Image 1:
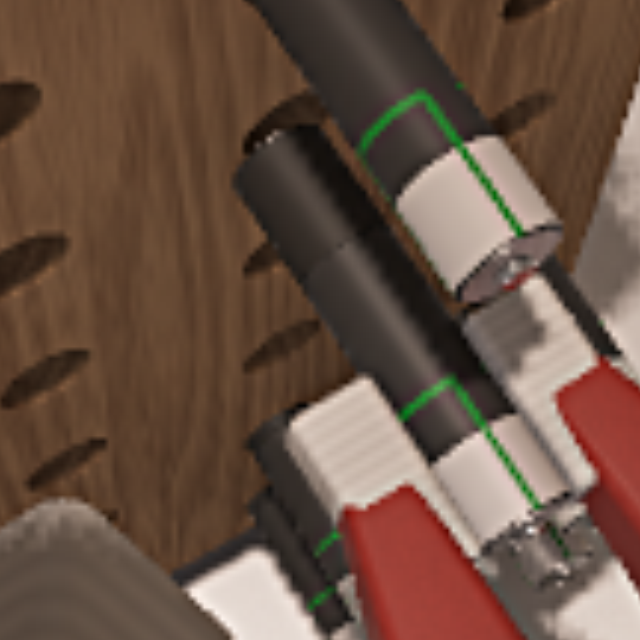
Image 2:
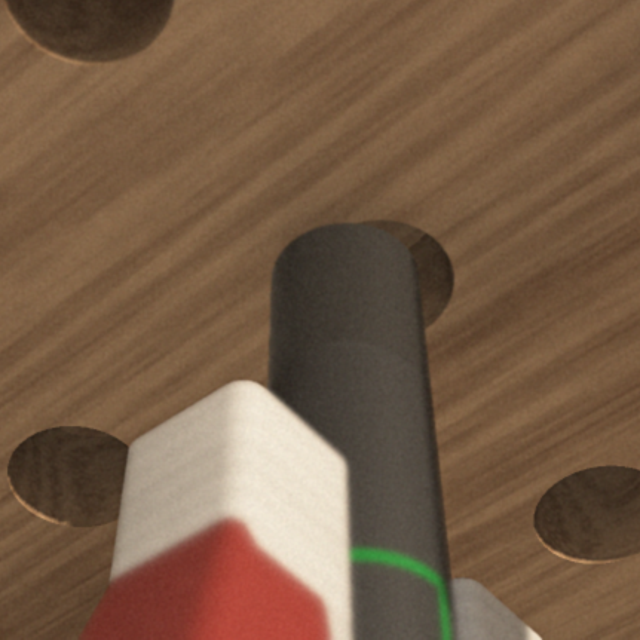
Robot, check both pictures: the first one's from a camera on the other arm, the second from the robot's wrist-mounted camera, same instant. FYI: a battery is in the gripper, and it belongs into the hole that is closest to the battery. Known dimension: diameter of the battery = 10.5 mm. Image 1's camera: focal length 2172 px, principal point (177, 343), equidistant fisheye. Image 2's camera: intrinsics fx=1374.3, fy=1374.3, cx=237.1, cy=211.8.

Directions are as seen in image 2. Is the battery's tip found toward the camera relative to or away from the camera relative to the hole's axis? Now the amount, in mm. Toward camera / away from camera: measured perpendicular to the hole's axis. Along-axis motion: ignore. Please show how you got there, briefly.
Image 2: tip at (344, 278), hole at (376, 284)
Image 1: tip at (275, 154), hole at (291, 122)
Let g be the gap along the axis, d the offset away from image 2's camera, and s the offset to the right in image 2
s ≈ -2.3 mm
In image 2 it looks -0.6 mm out along the axis: 0.59 g + 0.81 d + 0.02 s = -0.6
In image 1 it looks 1.7 mm out along the axis: 0.93 g + 0.28 d - 0.25 s = 1.7
Solving: g = 1.8 mm, d = -2.0 mm
So: toward, 2.0 mm
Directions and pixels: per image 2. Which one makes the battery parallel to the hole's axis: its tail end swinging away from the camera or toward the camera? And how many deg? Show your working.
Tip at (344, 278)
30 mm back along its center line: (357, 628)
If it were straight, that would be at (371, 611)
The difference has a component of 17.1 px away from the camera
At about 12.69 px/mm, that's 17.1 / 12.69 = 1.3 mm
Its tail end leans asin(1.3 / 30) = 2° that way, so its tip points toward the camera
So: toward, 2°
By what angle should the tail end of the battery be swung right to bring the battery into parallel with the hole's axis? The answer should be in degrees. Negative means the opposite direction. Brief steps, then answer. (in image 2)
Tip at (344, 278)
30 mm back along its center line: (357, 628)
If it were straight, that would be at (371, 611)
The difference has a component of 15.3 px left
At about 18.81 px/mm, that's 15.3 / 18.81 = 0.8 mm
Its tail end leans asin(0.8 / 30) = 2° that way, so its tip points right
So: +2
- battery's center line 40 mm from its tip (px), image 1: (503, 491)
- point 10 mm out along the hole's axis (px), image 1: (345, 202)
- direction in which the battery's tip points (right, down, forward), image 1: [-0.52, -0.81, 0.28]
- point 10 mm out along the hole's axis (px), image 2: (386, 372)
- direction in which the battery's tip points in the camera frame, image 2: [0.04, -0.59, 0.81]
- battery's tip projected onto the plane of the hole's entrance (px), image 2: (343, 263)
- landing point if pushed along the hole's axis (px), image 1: (265, 139)
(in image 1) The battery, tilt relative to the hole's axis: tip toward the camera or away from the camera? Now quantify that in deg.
toward, 3°
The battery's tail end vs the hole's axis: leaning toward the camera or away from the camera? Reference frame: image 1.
away
